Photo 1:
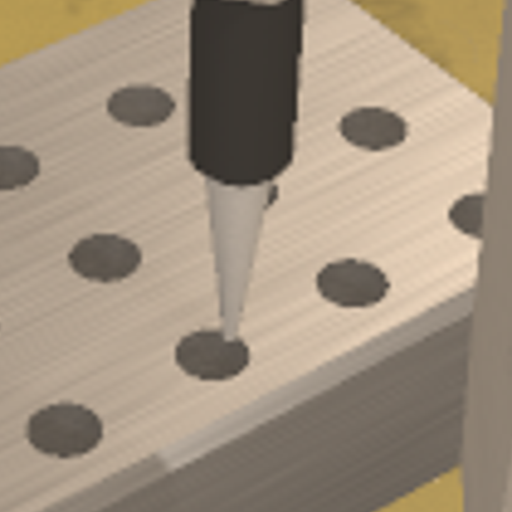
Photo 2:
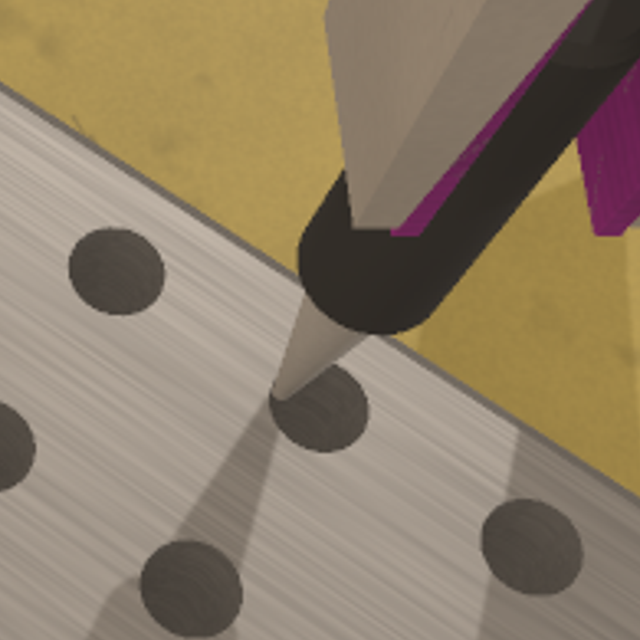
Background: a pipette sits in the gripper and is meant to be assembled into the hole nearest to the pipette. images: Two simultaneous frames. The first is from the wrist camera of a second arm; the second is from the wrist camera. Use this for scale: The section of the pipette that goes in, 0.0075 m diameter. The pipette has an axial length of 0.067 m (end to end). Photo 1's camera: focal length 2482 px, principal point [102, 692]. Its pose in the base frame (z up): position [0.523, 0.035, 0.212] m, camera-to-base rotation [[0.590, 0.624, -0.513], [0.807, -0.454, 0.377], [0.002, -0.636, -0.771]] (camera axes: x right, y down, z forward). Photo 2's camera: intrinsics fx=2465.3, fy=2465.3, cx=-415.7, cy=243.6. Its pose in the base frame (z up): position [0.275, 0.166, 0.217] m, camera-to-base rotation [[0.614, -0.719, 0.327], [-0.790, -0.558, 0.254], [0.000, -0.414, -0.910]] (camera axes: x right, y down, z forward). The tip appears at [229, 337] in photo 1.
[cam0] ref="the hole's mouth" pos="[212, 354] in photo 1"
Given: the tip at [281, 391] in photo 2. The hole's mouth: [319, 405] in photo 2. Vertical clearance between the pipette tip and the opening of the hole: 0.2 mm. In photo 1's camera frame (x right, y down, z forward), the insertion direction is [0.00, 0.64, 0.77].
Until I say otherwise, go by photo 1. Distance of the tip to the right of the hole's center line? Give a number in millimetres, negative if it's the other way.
1.8
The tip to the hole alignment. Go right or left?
Left
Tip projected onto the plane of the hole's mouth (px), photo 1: [229, 338]
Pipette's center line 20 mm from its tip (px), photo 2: [350, 295]
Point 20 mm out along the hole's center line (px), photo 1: [219, 209]
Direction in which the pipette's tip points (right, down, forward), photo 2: [0.00, 0.41, 0.91]
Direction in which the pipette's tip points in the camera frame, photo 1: [0.00, 0.63, 0.77]
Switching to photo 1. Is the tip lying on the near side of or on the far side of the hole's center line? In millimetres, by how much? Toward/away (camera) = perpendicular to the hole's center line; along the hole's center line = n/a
2.7 mm to the far side
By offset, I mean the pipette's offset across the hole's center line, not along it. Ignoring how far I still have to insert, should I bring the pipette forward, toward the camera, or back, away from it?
I should bring it forward.
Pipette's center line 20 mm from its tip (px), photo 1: [237, 192]
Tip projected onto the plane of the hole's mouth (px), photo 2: [280, 392]
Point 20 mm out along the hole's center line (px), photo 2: [391, 311]
